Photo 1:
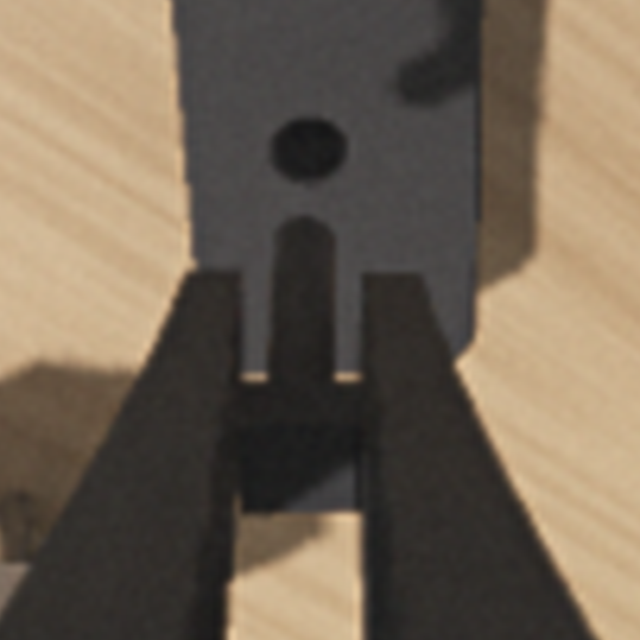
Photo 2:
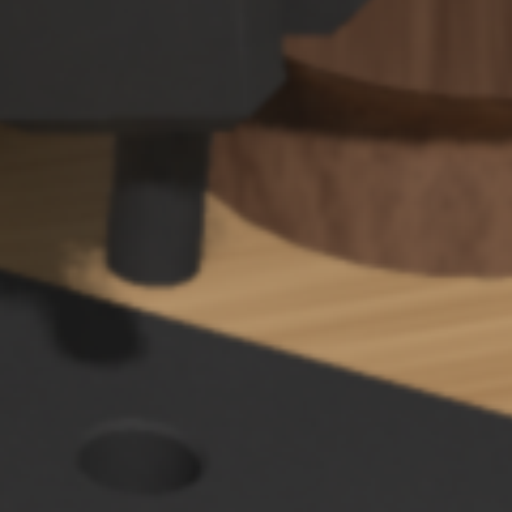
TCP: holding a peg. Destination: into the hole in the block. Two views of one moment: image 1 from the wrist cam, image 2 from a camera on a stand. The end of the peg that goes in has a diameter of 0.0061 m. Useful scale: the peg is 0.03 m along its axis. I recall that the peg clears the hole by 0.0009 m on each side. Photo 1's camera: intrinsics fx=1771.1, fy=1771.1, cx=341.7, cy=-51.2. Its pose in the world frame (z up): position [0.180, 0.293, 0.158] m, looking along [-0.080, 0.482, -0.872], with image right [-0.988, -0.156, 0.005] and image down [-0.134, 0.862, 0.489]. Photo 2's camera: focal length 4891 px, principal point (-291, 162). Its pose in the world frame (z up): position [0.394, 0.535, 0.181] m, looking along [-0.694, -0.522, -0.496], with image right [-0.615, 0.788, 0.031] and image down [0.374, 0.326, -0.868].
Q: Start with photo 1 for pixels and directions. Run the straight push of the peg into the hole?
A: Yes. It's lined up and straight, so push it straight in.
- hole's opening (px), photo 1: (311, 151)
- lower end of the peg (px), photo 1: (303, 241)
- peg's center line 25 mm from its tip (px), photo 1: (299, 431)
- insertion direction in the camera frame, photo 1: [0.00, -0.49, 0.87]
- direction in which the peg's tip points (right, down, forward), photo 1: [0.00, -0.49, 0.87]
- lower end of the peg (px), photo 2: (152, 263)
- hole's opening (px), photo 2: (139, 456)
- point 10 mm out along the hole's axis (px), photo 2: (151, 323)
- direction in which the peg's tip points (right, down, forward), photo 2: [-0.03, 0.87, 0.50]
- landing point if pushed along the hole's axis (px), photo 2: (135, 459)
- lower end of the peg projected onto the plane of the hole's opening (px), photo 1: (305, 150)
